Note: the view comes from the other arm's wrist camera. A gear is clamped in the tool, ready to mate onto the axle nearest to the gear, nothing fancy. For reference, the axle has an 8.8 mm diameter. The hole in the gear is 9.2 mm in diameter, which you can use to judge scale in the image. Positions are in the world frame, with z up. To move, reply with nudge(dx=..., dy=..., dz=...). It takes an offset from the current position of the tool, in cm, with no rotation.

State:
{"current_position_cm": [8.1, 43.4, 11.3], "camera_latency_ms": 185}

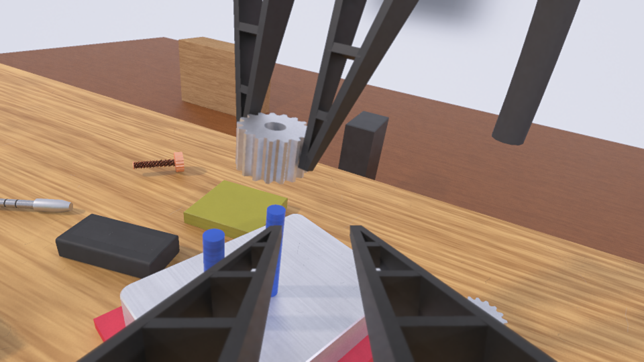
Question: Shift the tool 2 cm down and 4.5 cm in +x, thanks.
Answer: nudge(dx=4.5, dy=0.0, dz=-2.0)

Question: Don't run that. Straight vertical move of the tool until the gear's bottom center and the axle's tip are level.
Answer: nudge(dx=0.0, dy=0.0, dz=-2.3)
